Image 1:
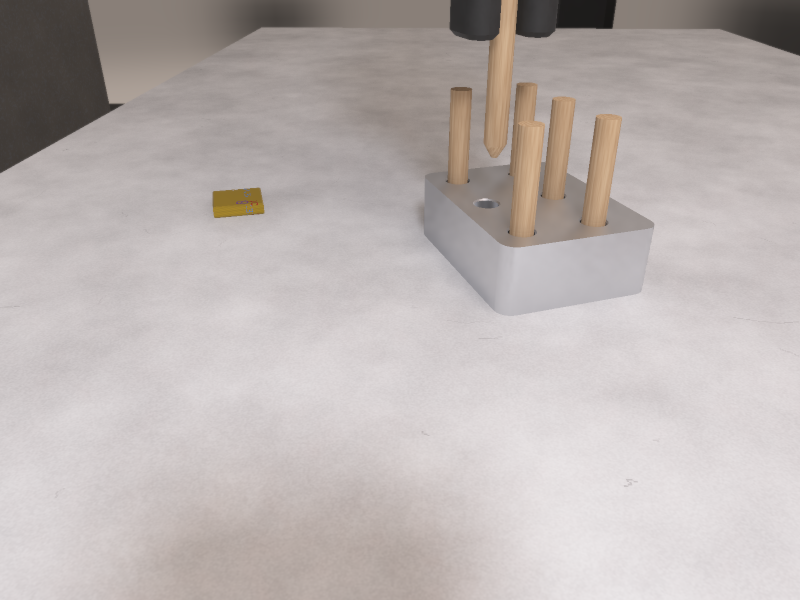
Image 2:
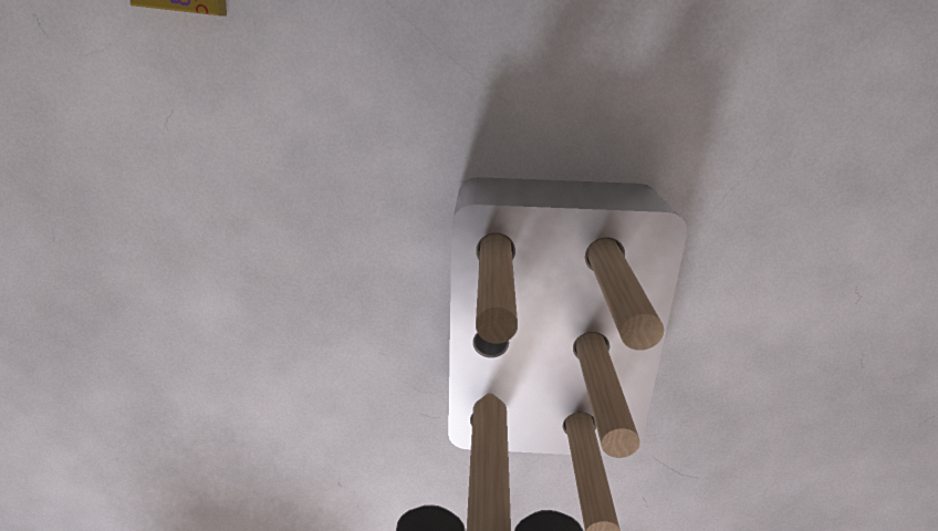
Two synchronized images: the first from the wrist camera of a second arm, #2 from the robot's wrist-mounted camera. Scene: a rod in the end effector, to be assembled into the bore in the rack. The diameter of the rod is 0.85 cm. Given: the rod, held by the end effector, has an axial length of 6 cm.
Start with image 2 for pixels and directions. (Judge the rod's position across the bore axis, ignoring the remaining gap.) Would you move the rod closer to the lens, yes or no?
Yes
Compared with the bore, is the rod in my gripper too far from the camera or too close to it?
It's too far from the camera.
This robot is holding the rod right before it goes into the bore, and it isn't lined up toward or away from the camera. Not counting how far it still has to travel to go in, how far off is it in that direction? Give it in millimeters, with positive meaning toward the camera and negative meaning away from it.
-4 mm
